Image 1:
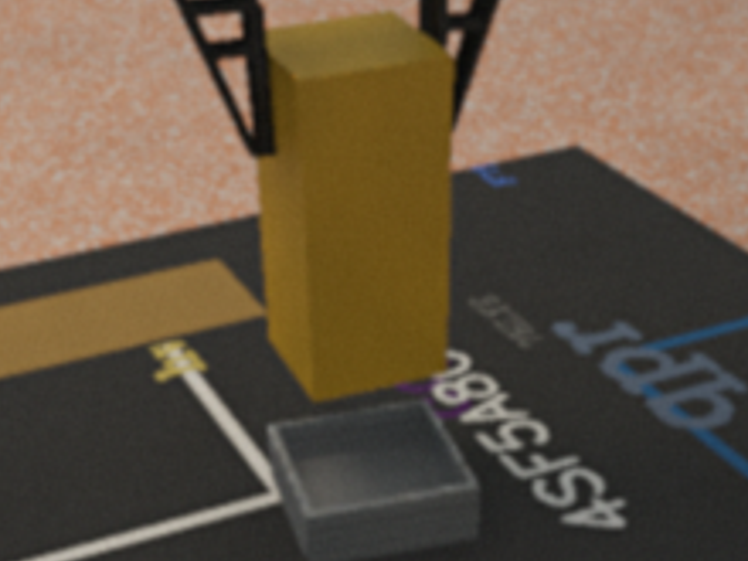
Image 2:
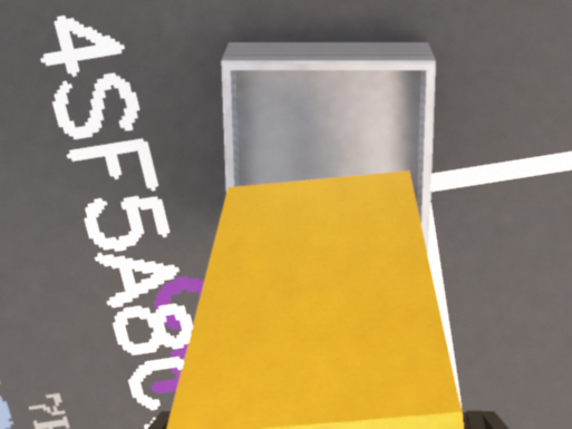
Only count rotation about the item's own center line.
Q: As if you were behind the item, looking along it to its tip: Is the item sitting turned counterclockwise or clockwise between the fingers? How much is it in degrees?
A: 6 deg counterclockwise
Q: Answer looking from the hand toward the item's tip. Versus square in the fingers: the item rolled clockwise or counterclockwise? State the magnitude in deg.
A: 6 deg counterclockwise
